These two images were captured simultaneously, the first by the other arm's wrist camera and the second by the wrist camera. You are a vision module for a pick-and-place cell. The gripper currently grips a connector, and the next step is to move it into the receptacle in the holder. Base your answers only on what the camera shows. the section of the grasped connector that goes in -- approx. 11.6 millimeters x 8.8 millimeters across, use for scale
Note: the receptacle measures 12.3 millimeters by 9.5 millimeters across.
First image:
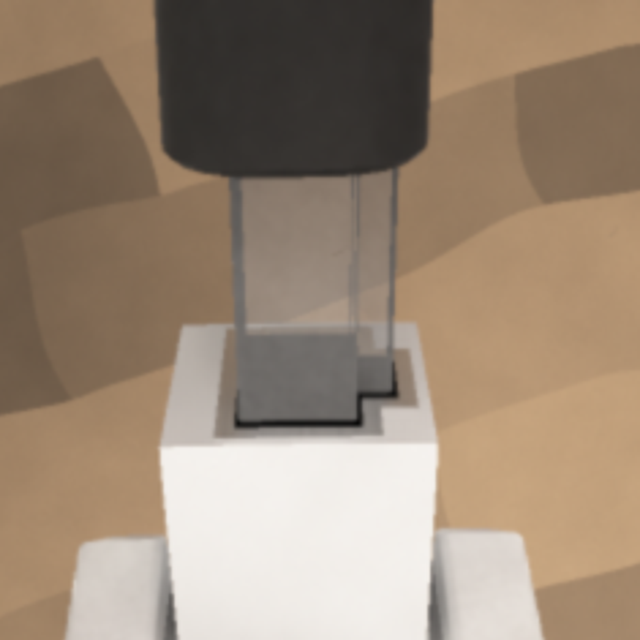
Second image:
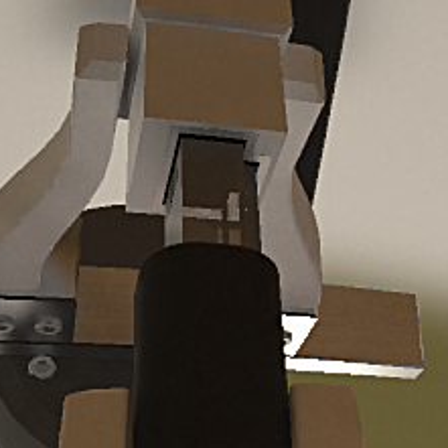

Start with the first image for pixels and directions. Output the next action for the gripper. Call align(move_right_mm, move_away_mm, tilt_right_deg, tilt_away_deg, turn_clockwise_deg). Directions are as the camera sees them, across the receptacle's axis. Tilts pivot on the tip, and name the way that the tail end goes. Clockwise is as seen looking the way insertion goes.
align(0.1, 0.1, 0, 0, 0)
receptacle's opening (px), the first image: (298, 378)
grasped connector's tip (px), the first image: (298, 376)
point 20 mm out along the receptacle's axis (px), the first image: (295, 54)
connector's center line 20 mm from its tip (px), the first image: (294, 52)
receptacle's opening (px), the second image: (202, 173)
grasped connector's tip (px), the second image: (202, 174)
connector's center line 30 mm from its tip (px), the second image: (209, 412)
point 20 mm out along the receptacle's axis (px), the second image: (207, 322)
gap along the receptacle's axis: 0 mm
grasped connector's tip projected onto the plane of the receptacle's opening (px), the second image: (202, 173)
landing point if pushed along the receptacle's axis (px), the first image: (298, 378)

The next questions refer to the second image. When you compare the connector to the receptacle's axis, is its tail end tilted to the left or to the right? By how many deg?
0°

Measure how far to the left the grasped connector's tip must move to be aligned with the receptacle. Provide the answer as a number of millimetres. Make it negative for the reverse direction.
0

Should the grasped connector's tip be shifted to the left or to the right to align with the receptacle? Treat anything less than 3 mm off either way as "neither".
neither
